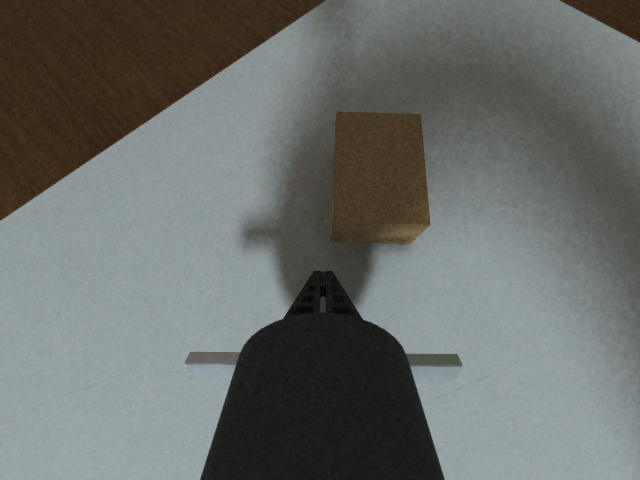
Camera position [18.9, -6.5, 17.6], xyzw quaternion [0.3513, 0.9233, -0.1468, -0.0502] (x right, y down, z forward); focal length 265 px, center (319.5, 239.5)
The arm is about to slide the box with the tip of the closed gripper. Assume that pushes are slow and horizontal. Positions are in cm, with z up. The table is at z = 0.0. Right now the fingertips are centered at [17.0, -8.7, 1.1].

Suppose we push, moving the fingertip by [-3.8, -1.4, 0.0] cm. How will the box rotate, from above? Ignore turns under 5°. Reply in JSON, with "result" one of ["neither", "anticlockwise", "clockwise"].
{"result": "neither"}
